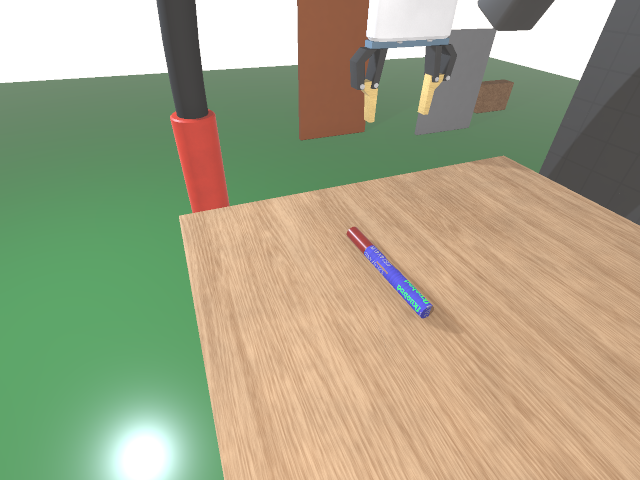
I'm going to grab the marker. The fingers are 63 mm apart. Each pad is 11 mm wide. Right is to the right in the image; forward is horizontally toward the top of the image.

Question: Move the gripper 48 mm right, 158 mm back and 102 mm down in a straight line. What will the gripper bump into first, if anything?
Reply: Nothing
